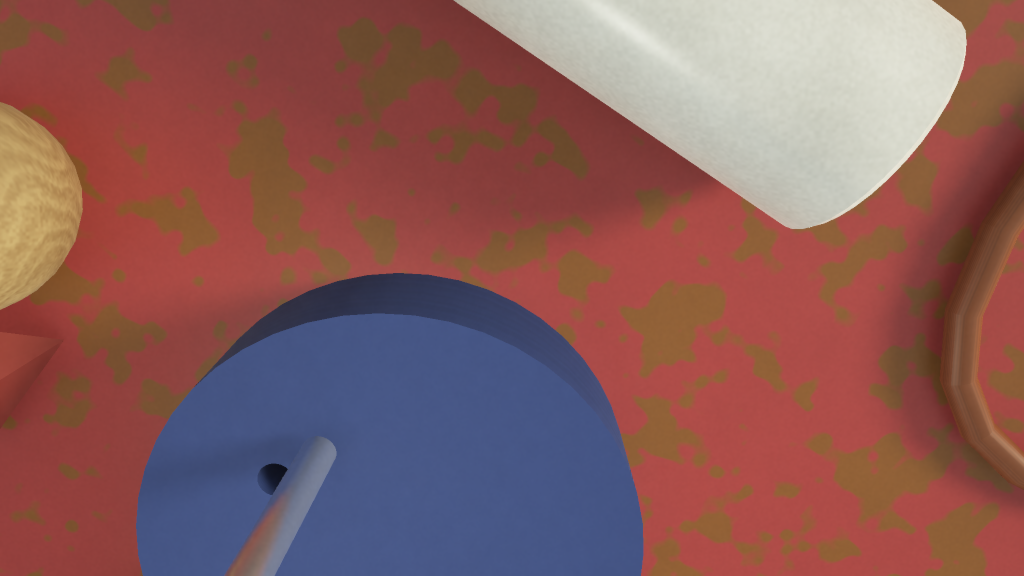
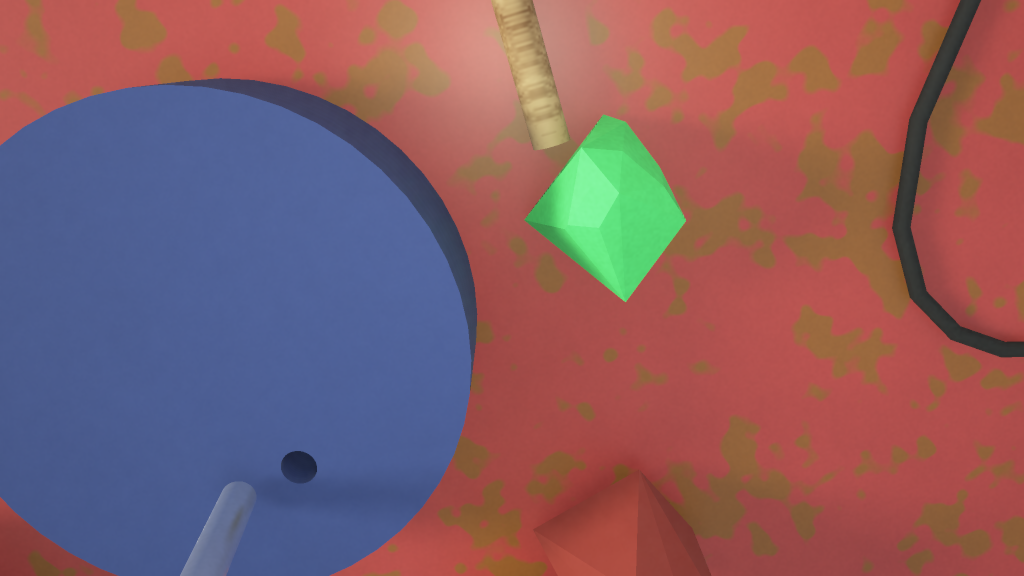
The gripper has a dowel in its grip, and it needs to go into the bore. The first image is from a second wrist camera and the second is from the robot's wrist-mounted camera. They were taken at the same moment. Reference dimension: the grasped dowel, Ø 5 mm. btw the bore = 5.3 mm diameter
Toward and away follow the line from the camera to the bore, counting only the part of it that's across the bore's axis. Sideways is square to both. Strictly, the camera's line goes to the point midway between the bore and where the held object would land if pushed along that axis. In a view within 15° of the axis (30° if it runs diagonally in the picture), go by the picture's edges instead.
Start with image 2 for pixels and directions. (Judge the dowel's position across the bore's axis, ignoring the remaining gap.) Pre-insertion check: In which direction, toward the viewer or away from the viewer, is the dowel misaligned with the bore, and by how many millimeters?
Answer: Away from the viewer, 7.4 mm
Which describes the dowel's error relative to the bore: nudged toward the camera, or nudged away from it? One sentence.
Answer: It's nudged away from the camera.
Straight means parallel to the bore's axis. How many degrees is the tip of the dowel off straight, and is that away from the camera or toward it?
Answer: 6°, away from the camera
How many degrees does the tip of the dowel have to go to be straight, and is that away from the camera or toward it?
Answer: 6°, toward the camera
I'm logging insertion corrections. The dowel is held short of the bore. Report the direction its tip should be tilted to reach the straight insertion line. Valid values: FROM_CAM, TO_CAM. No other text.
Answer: TO_CAM
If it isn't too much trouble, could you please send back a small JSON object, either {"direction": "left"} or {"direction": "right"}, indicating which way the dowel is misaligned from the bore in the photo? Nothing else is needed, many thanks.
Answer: {"direction": "left"}
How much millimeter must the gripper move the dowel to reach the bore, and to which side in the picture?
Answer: 5.5 mm to the right
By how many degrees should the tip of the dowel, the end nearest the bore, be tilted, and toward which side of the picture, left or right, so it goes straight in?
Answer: 4° to the right
